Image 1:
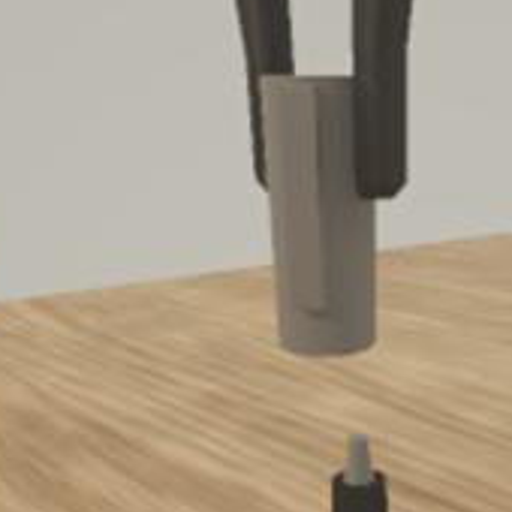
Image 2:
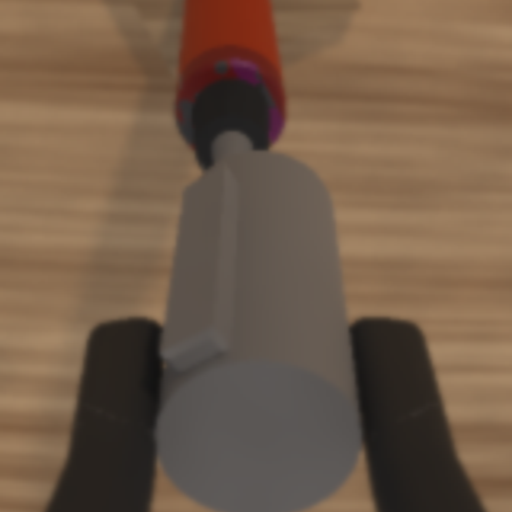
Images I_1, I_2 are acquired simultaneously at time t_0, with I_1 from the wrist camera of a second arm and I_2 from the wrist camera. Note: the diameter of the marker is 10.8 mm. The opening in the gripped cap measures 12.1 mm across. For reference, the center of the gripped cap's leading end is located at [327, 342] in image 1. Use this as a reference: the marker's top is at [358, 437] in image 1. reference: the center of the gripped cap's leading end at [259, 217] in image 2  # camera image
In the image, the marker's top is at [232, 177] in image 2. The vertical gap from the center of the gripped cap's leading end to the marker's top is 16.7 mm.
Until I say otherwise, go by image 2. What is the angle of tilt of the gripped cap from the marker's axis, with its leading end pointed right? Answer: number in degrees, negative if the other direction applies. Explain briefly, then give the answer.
Leading end at [259, 217]
30 mm back along its center line: [258, 385]
If it were straight, that would be at [272, 391]
The difference has a component of 13.1 px left
At about 12.15 px/mm, that's 13.1 / 12.15 = 1.1 mm
Its back end leans asin(1.1 / 30) = 2° that way, so its leading end points right
Final answer: 2

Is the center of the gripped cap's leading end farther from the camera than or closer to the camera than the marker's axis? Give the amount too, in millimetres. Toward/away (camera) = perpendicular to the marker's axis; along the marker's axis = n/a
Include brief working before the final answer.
Image 2: leading end at [259, 217], marker at [232, 177]
Image 1: leading end at [327, 342], marker at [358, 437]
Let g be the gap along the axis, d the offset away from image 2's camera, and s the offset to the right in image 2
s ≈ 2.9 mm
In image 2 it looks 4.3 mm out along the axis: 0.45 g + 0.89 d - 0.02 s = 4.3
In image 1 it looks 15.3 mm out along the axis: 0.93 g + 0.26 d + 0.25 s = 15.3
Solving: g = 16.7 mm, d = -3.5 mm
Final answer: 3.5 mm closer

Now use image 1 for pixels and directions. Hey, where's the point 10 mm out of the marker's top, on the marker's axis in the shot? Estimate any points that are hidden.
[356, 380]

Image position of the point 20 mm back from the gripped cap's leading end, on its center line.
[323, 211]

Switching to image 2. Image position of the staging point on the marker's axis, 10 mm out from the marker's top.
[233, 217]

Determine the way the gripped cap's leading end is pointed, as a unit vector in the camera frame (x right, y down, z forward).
[0.04, -0.42, 0.91]

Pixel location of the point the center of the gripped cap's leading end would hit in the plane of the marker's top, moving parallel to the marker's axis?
[255, 150]

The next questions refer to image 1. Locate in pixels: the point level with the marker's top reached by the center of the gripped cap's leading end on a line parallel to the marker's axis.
[331, 438]

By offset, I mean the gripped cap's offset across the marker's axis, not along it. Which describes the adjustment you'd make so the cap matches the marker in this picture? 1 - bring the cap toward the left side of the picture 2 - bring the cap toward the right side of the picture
2

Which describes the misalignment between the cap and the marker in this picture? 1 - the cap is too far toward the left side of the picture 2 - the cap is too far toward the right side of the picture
1
